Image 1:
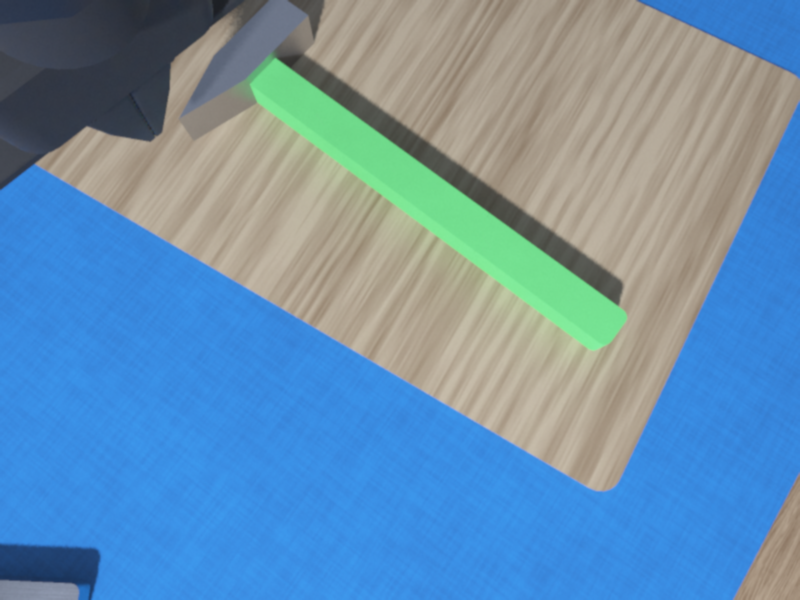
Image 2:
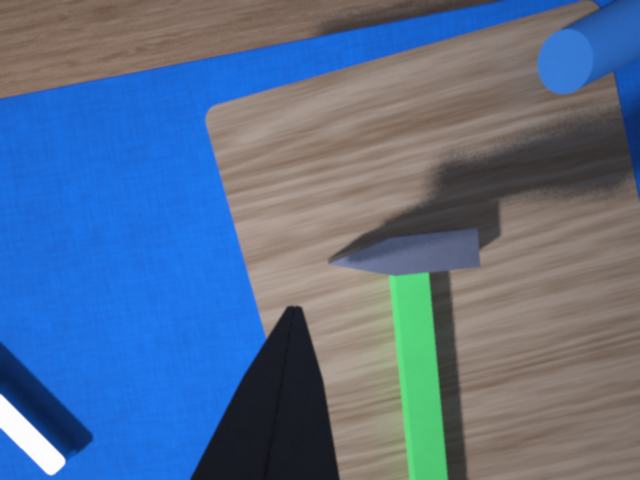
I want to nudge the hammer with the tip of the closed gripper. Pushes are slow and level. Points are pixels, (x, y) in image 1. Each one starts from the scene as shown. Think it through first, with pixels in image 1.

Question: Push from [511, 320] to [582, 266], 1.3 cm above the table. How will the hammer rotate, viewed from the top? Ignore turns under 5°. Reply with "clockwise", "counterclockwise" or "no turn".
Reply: Center of mass: [277, 81]
Looking along the push, its line passes 19.6 cm right of the center of mass.
Pushing on the right turns it counterclockwise.
Answer: counterclockwise

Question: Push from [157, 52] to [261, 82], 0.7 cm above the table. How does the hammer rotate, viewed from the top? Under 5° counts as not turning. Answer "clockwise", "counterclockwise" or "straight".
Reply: Center of mass: [277, 81]
Looking along the push, its line passes 0.1 cm right of the center of mass.
That leaves almost no lever to turn it.
Answer: straight
